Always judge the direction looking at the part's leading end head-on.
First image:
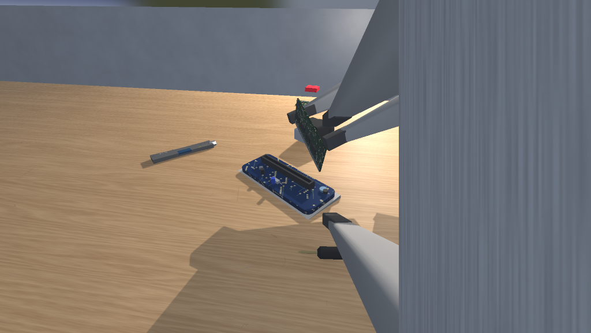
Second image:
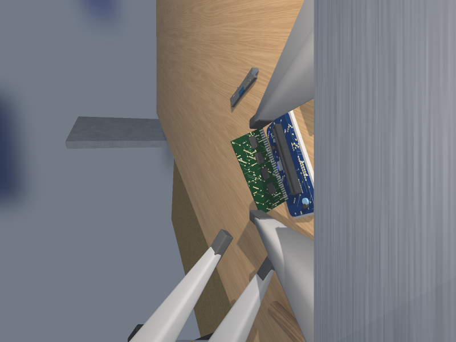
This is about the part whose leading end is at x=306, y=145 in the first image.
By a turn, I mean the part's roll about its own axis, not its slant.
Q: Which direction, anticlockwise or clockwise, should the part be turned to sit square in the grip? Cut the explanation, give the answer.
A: clockwise
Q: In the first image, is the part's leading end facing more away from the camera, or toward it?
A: away
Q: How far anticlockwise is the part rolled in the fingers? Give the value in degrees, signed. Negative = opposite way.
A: 4
